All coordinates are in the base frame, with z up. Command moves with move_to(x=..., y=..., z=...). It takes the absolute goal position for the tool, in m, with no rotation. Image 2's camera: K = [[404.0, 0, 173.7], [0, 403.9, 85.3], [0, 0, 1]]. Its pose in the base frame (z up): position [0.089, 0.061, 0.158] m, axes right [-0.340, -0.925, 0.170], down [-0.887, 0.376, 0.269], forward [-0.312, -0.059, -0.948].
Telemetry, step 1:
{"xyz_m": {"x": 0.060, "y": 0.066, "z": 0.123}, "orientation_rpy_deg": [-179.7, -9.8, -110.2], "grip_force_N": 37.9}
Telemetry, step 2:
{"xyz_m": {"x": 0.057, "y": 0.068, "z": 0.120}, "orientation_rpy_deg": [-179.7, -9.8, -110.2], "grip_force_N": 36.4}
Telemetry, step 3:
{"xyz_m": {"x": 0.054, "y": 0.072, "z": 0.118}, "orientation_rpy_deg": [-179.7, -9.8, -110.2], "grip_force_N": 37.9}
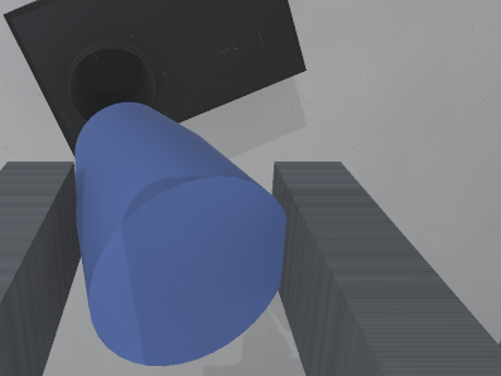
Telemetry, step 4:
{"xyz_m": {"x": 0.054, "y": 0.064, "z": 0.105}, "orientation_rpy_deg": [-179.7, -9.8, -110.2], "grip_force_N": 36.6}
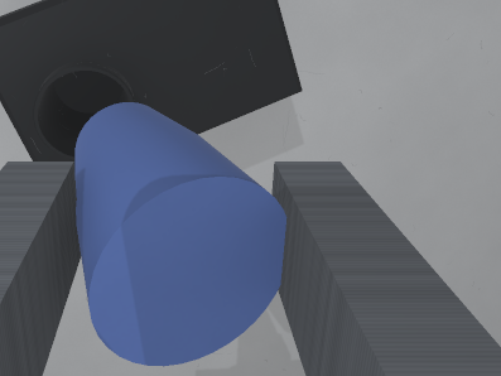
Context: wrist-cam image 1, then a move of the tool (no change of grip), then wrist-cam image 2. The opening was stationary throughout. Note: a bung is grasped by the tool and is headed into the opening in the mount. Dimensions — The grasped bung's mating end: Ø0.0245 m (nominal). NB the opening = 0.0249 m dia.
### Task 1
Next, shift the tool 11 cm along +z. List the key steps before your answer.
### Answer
Now at {"x": 0.054, "y": 0.064, "z": 0.105}
Move by {"x": 0.000, "y": 0.000, "z": 0.110}
x: 0.054 + 0.000 = 0.054
y: 0.064 + 0.000 = 0.064
z: 0.105 + 0.110 = 0.215
=> move_to(x=0.054, y=0.064, z=0.215)
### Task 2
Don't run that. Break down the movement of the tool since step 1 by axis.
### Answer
{"x": -0.006, "y": -0.002, "z": -0.018}
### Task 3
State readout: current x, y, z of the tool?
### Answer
{"x": 0.054, "y": 0.064, "z": 0.105}
